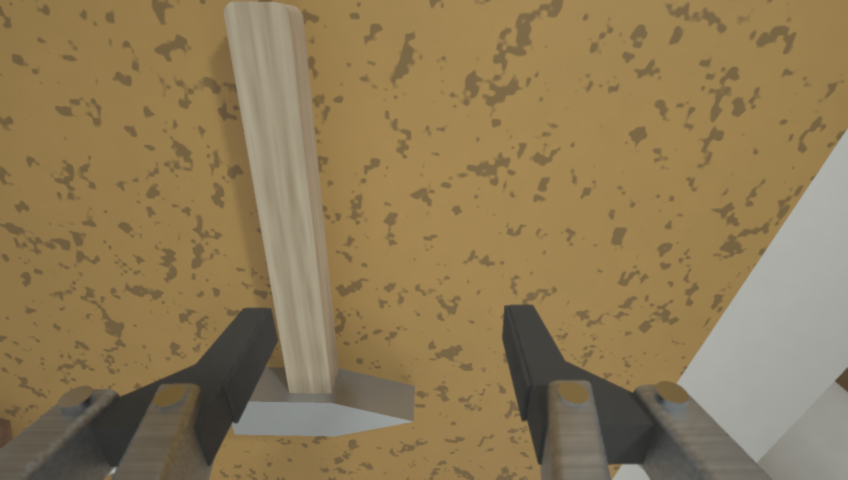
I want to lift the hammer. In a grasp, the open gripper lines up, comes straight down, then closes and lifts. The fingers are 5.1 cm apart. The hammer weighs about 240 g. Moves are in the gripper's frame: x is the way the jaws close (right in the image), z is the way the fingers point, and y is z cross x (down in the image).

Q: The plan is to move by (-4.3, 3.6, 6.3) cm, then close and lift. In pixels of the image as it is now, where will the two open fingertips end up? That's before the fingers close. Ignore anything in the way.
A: (235, 301) and (363, 299)

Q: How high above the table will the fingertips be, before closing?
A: 1.4 cm

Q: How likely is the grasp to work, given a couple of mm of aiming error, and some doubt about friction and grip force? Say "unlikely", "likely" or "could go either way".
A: could go either way
